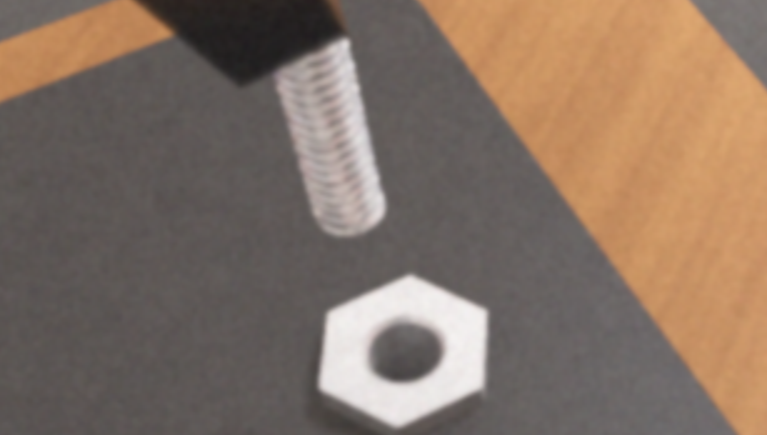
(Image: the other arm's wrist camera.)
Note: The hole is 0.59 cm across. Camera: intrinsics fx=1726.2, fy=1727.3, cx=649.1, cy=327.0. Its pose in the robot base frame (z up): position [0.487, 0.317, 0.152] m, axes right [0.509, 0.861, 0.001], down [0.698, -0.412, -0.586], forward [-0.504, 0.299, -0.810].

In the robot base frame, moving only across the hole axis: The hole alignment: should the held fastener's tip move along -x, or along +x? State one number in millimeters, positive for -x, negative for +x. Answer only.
-2.4
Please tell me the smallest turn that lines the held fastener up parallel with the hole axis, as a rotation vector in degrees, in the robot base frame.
[-1, 1, 0]
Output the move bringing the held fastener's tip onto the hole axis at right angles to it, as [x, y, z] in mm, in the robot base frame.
[2.4, 1.2, 0.0]
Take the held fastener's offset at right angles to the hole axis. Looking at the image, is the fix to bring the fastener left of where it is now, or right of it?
The fix is to bring it right.
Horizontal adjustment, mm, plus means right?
1.8 mm
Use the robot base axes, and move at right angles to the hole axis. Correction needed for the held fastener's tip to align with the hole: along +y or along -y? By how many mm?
+y, 1.2 mm
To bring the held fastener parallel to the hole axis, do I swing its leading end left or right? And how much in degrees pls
Left, 1.3°
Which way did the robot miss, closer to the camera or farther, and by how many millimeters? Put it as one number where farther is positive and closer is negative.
+2.0 mm
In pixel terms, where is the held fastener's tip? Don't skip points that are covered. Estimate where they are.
(349, 211)
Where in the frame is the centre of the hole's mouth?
(404, 349)
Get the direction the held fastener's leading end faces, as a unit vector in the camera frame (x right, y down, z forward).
[0.02, 0.59, 0.80]
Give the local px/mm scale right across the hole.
13.0
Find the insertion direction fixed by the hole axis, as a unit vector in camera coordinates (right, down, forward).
[0.00, 0.59, 0.81]
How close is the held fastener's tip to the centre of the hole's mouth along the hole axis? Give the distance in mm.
14.9 mm
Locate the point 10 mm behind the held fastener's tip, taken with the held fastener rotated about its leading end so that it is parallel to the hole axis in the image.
(328, 115)
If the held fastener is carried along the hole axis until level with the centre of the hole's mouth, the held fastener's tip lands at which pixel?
(376, 333)
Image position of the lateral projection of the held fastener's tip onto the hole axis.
(380, 227)
